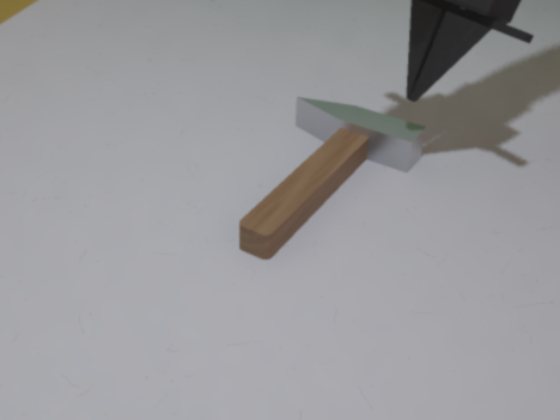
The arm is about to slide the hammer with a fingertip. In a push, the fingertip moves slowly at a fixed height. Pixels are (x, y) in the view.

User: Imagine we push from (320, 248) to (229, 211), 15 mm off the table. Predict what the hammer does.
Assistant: It slides, and turns clockwise by about 20° (seen from above).
